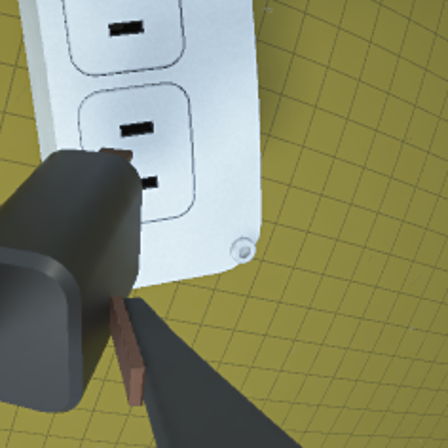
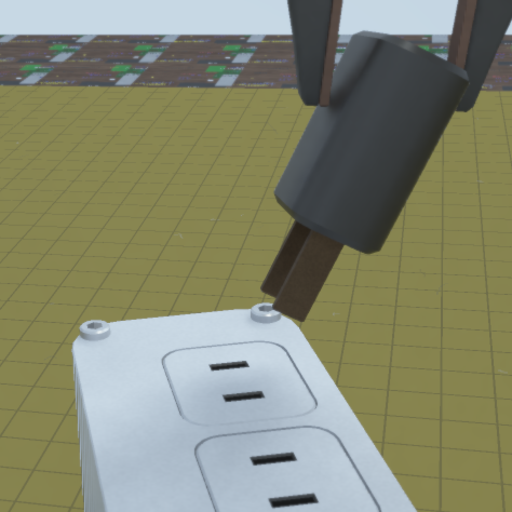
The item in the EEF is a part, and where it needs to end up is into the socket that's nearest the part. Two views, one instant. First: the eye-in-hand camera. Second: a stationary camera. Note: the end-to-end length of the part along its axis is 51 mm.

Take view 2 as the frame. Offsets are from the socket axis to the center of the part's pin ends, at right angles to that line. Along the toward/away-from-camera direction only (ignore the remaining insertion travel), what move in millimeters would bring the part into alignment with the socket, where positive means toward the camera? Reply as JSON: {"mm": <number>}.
{"mm": 2.2}
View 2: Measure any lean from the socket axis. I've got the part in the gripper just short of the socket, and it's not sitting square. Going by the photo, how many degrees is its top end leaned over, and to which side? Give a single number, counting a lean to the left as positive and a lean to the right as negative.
-26°
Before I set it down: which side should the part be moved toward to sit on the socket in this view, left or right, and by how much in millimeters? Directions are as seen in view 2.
Left, 8.3 millimeters
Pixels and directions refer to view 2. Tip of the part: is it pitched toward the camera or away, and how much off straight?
Toward, 14°
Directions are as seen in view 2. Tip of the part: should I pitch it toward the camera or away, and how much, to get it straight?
Away, 14°
